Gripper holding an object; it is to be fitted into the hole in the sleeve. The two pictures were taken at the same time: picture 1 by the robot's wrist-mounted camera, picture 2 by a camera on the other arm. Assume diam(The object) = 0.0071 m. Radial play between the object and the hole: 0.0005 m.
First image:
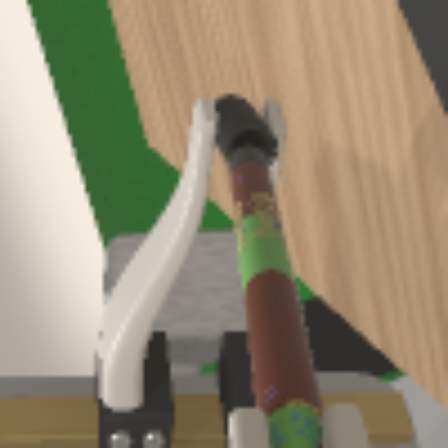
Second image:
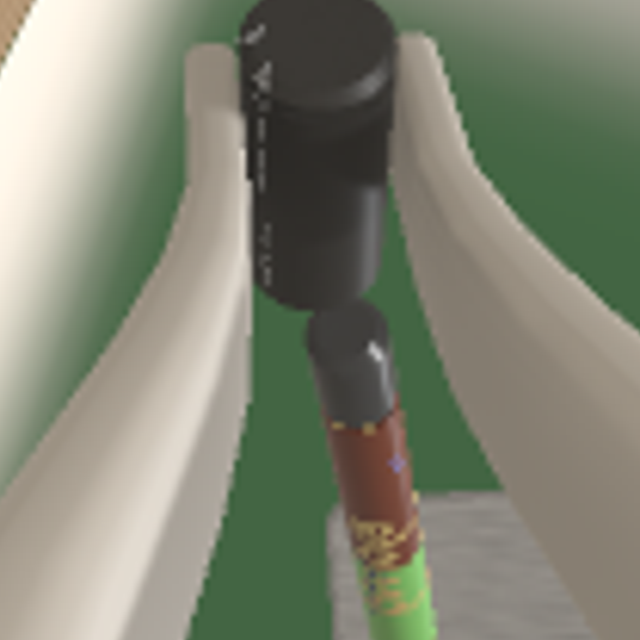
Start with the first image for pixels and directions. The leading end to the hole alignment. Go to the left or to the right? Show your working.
Leading end at (248,163), hole at (251,149)
Gap along the axis ≈ 13.7 mm
Pushed straight in, it lands at (236,144)
Its miss has a component of 15.5 px to the left
Scale that way ≈ 5.13 px/mm
Offset = 15.5 / 5.13 = 3.0 mm
Final answer: Right
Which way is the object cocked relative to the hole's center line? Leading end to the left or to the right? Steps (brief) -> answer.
Leading end at (248,163)
50 mm back along its center line: (264,259)
If it were straight, that would be at (308,256)
The difference has a component of 43.2 px to the left
At about 6.91 px/mm, that's 43.2 / 6.91 = 6.3 mm
Its rear end leans asin(6.3 / 50) = 7° that way, so its leading end points to the right
Final answer: Right
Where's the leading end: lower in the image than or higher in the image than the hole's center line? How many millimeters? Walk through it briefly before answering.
Leading end at (248,163), hole at (251,149)
Gap along the axis ≈ 13.7 mm
Pushed straight in, it lands at (236,144)
Its miss has a component of 5.8 px toward the top of the picture
Scale that way ≈ 5.04 px/mm
Offset = 5.8 / 5.04 = 1.2 mm
Final answer: 1.2 mm higher
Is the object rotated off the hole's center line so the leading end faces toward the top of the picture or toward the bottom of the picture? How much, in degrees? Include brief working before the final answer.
Leading end at (248,163)
50 mm back along its center line: (264,259)
If it were straight, that would be at (308,256)
The difference has a component of 2.5 px toward the bottom of the picture
At about 6.62 px/mm, that's 2.5 / 6.62 = 0.4 mm
Its rear end leans asin(0.4 / 50) = 0° that way
Final answer: 0 deg
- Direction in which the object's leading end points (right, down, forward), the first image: [-0.03, -0.32, 0.95]
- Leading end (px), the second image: (345,328)
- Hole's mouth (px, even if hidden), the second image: (312,250)
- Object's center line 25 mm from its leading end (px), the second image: (371,468)
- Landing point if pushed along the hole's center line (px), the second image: (350,237)
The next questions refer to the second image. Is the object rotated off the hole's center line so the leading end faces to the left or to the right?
Left
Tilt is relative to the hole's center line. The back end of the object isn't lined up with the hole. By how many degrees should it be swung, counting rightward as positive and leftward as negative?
-7°
